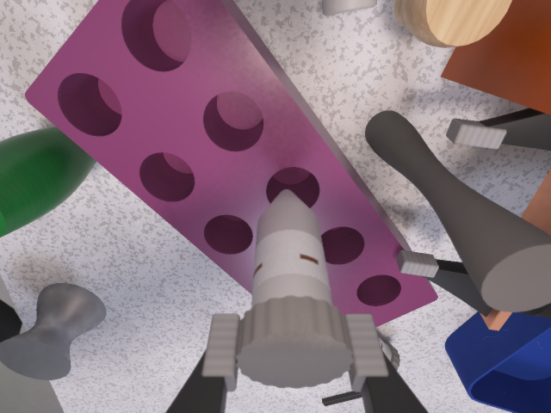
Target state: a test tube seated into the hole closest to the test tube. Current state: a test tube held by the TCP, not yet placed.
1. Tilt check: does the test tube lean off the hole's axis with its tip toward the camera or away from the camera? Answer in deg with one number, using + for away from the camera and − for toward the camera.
-7
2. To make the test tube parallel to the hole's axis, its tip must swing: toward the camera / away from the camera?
Away
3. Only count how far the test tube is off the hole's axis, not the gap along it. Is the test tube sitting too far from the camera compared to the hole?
No
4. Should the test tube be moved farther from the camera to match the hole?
Yes
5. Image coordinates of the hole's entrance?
[292, 191]
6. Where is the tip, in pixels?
[286, 194]
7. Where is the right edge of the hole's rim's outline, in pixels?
[319, 190]
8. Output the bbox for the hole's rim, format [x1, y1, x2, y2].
[266, 167, 319, 214]
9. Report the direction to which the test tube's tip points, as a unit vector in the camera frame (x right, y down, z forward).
[0.00, -0.61, 0.79]
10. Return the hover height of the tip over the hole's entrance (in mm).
9 mm
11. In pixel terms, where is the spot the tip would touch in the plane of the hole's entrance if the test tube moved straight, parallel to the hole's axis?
[286, 185]
